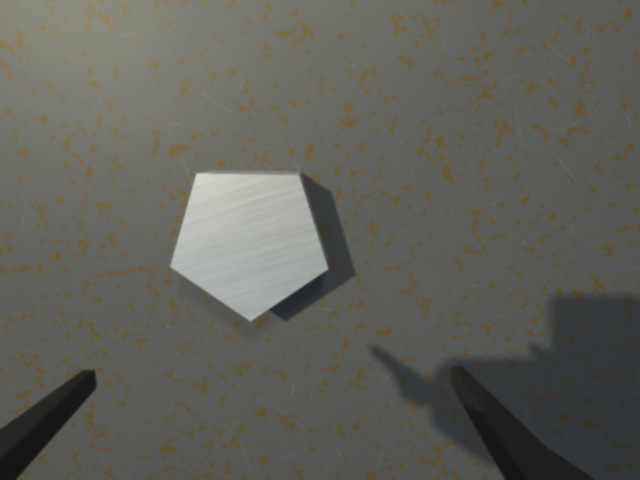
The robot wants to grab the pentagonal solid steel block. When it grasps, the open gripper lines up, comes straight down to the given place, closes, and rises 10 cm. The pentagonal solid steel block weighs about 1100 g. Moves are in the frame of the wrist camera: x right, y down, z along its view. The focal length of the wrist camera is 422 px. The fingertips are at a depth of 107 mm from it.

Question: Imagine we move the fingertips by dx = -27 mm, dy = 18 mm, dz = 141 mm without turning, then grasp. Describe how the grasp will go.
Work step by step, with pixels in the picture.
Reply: Open fingertips: (177, 330) and (331, 329)
Their height above the table: 17 mm
Way in: clear.
Between the pads: nothing. They close 8 mm to the side of it.
Answer: The fingers miss it, and close on air.
